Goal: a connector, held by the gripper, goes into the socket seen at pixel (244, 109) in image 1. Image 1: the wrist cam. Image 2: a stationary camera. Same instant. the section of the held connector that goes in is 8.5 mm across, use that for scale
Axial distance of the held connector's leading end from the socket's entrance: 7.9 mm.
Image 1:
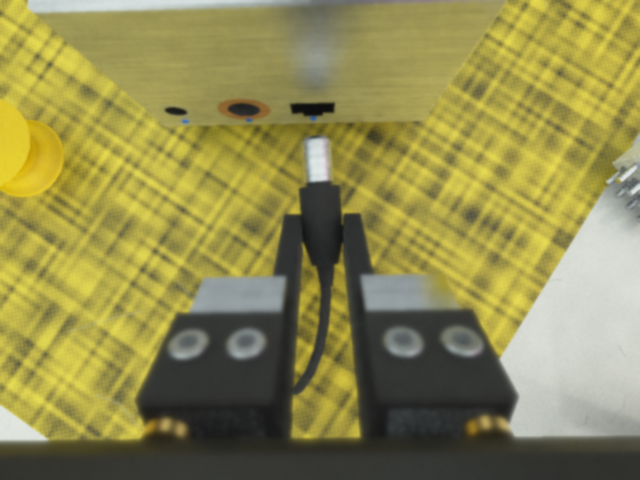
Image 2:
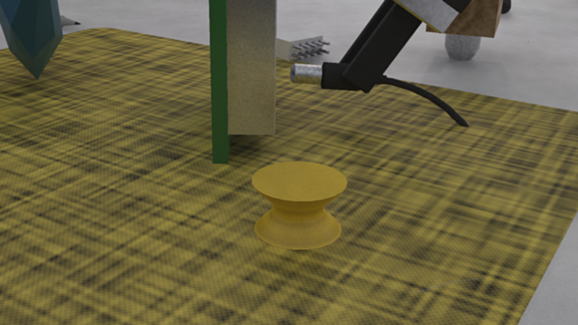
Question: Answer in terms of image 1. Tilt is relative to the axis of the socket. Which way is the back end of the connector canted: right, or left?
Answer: It's canted right.
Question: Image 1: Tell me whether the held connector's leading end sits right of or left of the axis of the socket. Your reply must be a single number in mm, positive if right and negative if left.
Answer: 20
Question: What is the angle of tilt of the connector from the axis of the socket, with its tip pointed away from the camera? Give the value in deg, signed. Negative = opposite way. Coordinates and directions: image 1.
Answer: -4
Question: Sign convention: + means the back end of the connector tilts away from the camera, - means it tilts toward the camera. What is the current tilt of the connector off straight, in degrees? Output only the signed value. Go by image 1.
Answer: +4
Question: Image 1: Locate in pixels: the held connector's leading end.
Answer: (315, 137)
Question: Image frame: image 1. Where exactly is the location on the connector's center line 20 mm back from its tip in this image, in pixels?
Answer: (320, 208)
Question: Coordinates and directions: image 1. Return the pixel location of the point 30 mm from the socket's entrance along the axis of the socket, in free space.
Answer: (244, 216)
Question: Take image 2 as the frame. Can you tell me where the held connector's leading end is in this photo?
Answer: (290, 73)
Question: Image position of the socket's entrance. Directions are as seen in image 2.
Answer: (273, 82)
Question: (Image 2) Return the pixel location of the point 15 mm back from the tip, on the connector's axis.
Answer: (325, 75)
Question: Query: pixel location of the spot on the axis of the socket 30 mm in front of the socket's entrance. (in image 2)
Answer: (348, 82)
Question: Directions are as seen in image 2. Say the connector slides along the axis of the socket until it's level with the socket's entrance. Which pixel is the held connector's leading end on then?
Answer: (272, 73)
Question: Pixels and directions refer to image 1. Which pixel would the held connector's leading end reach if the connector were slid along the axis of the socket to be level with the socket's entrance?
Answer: (315, 110)
